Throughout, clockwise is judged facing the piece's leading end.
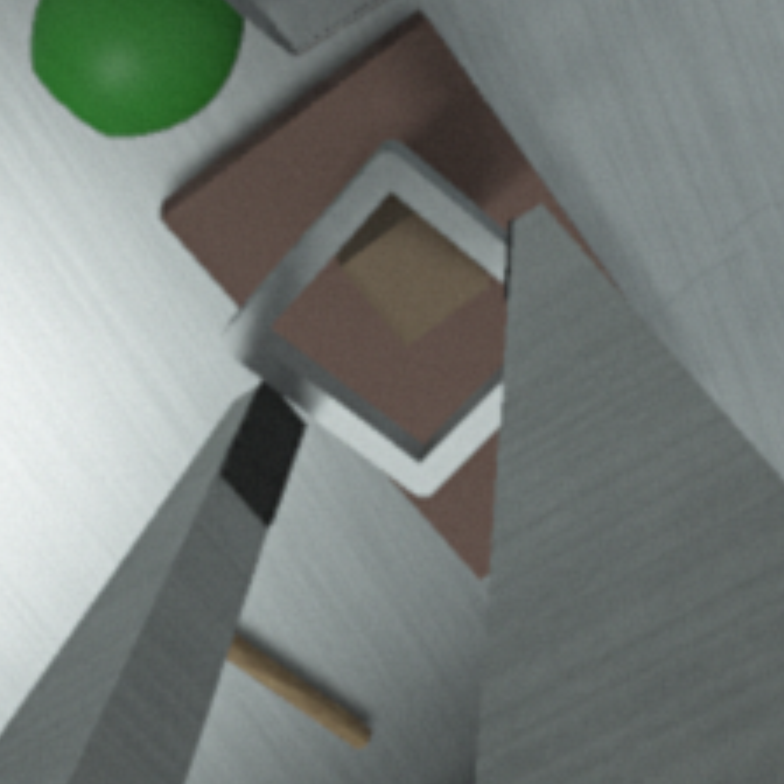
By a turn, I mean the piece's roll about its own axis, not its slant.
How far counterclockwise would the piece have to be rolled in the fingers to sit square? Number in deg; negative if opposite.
14
